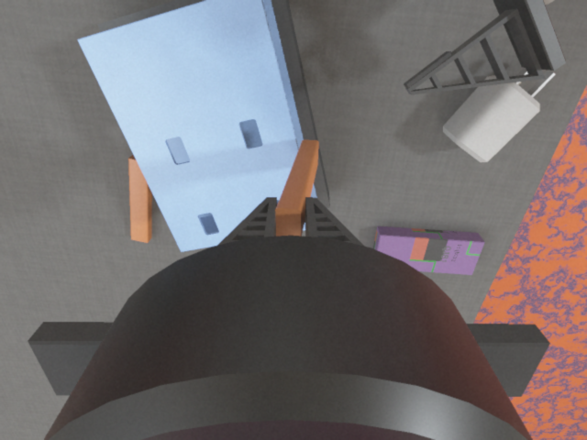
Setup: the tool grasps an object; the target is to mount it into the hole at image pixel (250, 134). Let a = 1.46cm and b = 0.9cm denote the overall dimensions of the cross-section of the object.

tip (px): [309, 153]
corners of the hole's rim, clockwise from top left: [238, 122], [255, 118], [263, 145], [246, 149]
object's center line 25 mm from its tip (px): [304, 172]
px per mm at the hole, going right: 1.9
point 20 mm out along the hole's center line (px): [244, 146]
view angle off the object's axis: 21°
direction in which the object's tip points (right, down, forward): [0.14, -0.51, 0.84]
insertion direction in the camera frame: [0.06, -0.51, 0.86]
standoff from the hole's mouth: 3.8 mm
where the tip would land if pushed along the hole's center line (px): [309, 151]
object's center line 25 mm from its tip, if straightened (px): [308, 171]
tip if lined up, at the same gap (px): [249, 136]
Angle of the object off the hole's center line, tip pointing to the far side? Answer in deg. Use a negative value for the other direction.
-2
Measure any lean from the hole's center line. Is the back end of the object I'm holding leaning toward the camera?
No.
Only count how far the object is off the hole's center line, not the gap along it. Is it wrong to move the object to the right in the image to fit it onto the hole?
Yes
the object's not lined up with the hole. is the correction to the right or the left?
to the left
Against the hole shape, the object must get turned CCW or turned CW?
CCW
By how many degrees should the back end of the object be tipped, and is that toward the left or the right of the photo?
5°, toward the right.
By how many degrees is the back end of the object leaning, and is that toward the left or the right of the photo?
5°, toward the left.
